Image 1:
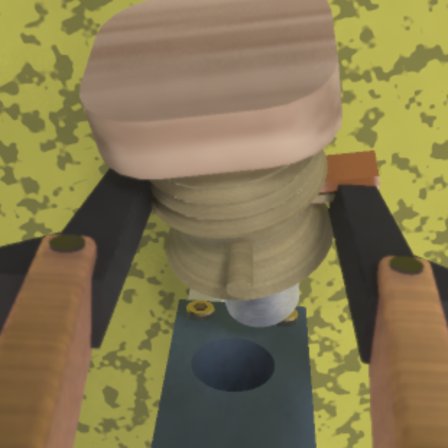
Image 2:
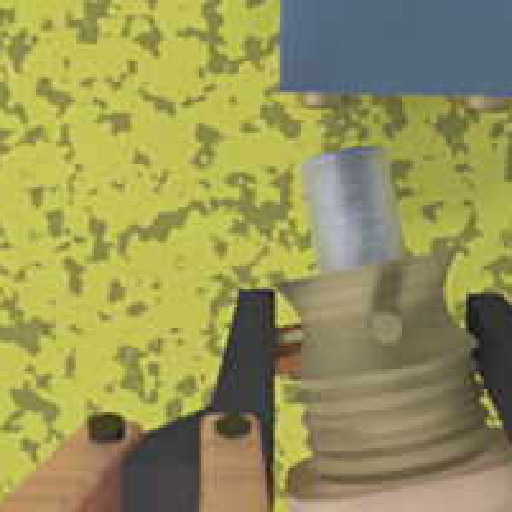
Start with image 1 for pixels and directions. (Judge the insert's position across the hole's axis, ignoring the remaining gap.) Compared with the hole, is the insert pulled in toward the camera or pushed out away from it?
Pushed out

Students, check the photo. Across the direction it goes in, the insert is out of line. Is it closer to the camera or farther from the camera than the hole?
Farther

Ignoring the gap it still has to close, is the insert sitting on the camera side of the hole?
No

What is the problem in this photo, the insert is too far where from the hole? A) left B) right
B

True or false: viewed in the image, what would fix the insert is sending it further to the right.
False

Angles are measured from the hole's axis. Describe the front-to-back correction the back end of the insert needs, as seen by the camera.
Leaning away from the camera

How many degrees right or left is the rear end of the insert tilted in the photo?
11° left.
